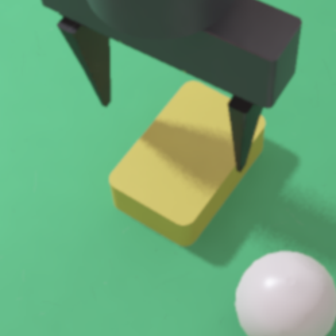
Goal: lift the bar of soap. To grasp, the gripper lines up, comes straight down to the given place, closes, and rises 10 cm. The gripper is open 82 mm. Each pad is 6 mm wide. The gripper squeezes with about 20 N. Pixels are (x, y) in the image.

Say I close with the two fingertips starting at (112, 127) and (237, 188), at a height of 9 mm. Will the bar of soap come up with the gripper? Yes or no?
Yes
